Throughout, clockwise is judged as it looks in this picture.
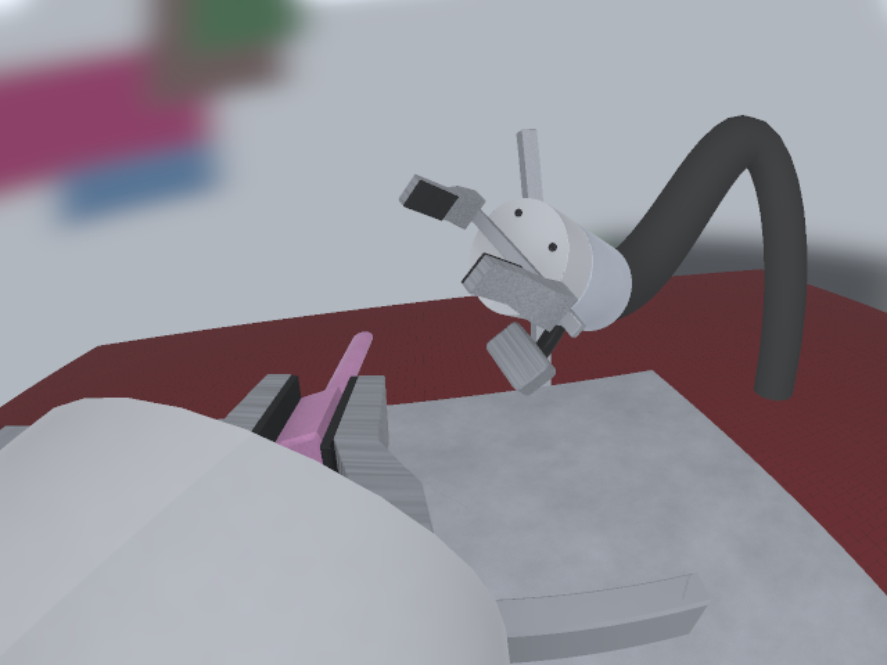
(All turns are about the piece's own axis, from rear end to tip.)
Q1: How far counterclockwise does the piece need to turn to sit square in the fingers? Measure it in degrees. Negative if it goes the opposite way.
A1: -20
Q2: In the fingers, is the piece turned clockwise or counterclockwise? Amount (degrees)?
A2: Counterclockwise, 20°
